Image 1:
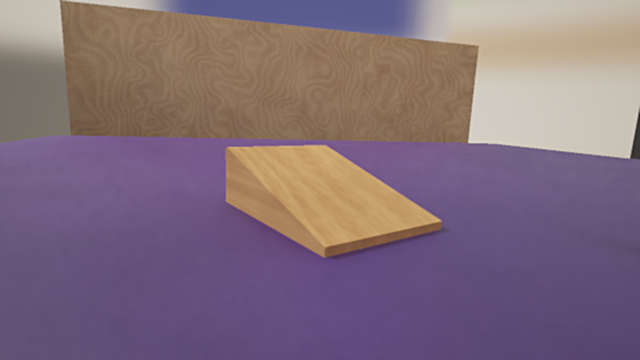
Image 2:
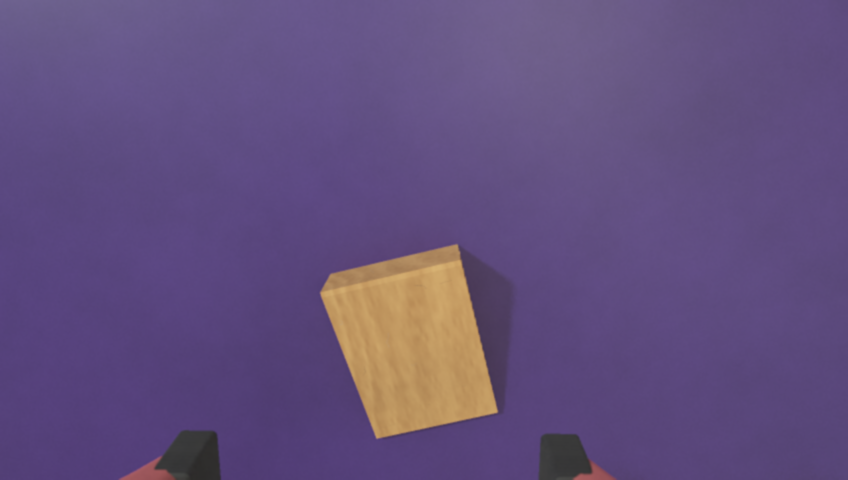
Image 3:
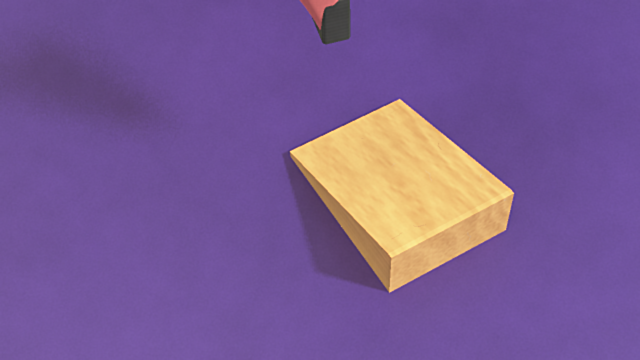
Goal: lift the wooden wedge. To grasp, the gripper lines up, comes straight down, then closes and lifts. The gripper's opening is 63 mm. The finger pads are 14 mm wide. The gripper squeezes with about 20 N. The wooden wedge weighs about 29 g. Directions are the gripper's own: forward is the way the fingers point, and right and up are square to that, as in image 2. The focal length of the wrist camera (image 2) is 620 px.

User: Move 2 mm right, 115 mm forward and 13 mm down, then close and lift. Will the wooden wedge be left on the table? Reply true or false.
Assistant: false
